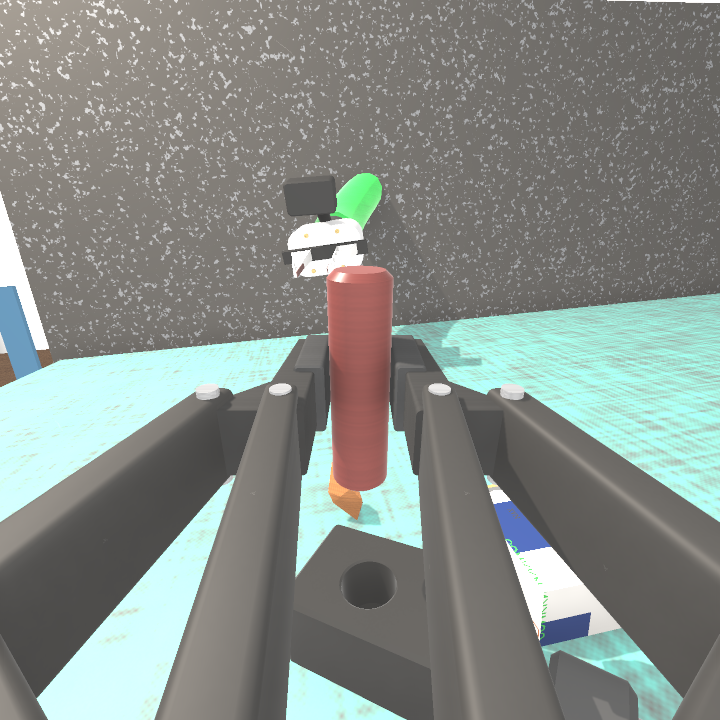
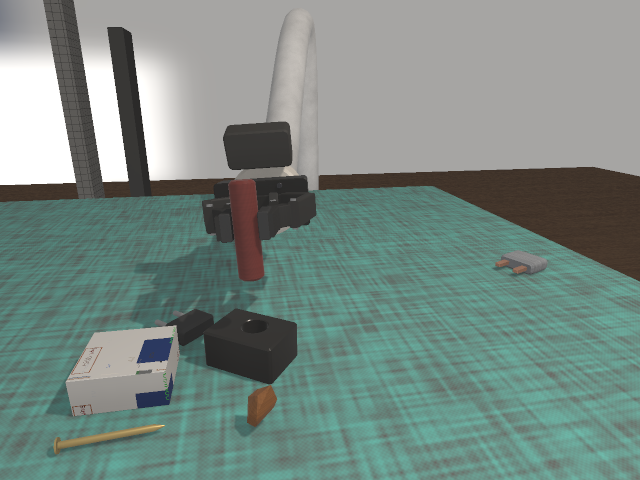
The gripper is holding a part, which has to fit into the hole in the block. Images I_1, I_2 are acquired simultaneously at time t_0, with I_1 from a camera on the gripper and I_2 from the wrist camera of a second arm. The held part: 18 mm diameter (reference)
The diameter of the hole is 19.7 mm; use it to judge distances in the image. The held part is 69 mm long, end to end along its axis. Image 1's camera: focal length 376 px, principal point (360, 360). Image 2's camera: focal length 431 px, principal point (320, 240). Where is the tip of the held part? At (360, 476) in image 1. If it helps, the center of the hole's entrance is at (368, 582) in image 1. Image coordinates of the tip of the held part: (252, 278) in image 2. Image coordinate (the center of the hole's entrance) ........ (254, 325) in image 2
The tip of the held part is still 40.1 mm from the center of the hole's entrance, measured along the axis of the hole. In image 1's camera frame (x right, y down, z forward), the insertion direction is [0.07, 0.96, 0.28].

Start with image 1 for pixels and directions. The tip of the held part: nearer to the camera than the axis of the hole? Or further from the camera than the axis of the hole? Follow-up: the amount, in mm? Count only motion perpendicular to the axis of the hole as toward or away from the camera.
4.4 mm further

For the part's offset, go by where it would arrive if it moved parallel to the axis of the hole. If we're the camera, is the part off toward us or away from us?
away from us

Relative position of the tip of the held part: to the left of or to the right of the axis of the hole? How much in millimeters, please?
0.2 mm left

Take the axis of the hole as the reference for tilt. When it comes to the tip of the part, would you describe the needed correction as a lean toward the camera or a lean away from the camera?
Toward

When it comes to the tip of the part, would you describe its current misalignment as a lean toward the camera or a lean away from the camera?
Away

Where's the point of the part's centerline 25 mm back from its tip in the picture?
(360, 412)

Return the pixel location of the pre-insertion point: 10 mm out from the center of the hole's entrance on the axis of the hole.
(366, 559)

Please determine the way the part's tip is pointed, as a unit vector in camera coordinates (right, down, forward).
[0.00, 0.93, 0.38]

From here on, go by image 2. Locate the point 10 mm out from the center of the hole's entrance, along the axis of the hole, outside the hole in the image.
(254, 313)

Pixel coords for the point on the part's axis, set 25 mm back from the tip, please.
(248, 243)

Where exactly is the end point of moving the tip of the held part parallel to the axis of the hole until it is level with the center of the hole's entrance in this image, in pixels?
(254, 328)

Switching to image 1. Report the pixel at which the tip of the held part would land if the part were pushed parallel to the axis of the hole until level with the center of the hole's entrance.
(367, 572)

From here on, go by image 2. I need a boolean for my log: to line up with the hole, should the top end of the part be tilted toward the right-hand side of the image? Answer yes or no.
yes

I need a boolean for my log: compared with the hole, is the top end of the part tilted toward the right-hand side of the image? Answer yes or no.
no

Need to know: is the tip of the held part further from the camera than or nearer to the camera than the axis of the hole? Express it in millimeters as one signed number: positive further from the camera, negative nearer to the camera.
-4.4

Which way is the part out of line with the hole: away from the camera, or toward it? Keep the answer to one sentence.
It is out of line toward the camera.
